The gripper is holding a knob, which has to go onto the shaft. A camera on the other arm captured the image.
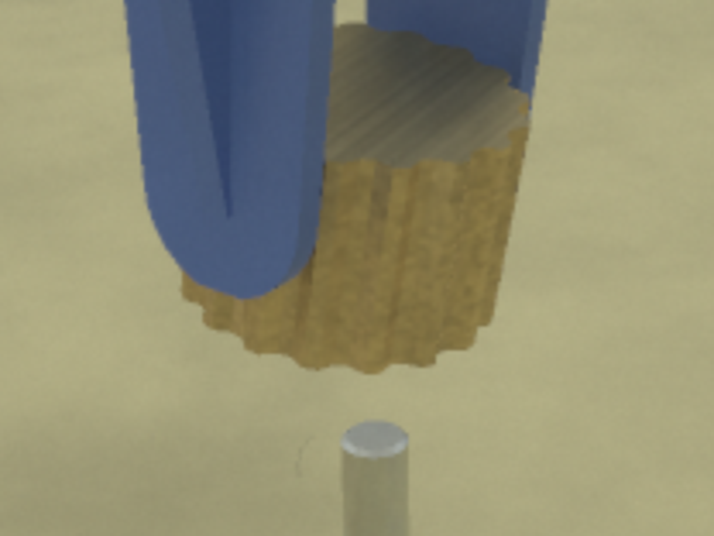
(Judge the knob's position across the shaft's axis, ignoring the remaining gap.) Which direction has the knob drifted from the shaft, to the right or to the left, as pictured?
It has drifted to the left.
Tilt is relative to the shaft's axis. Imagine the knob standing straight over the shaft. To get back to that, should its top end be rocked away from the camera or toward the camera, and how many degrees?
Away from the camera, 4 degrees.
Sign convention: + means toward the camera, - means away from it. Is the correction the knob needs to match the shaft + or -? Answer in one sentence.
The correction is +.
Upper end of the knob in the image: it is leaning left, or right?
right
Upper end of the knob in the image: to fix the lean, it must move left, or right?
left
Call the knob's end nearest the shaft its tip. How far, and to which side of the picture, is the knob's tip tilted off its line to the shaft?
8° to the left
